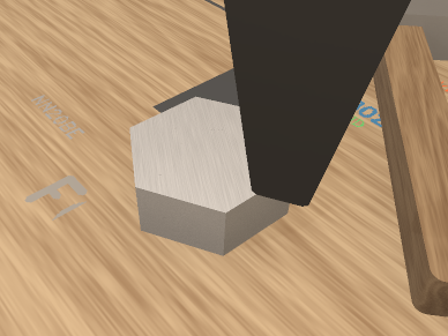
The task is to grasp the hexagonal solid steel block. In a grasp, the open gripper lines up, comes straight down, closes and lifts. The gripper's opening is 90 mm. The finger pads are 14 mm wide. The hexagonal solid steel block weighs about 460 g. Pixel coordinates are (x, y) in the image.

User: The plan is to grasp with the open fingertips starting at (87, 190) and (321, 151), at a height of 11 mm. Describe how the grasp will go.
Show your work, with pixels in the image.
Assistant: Way in: clear.
The fingers overlap it by 11 mm from their tips.
Width at the pads: 56 mm
Once gripped, the pads press on it about 5° from head-on.
Weight: about 460 g
Center of mass: (208, 170), 0 mm horizontally from the middle of where it's gripped
The pads can hold that.
Answer: It's held firmly, and lifts cleanly.
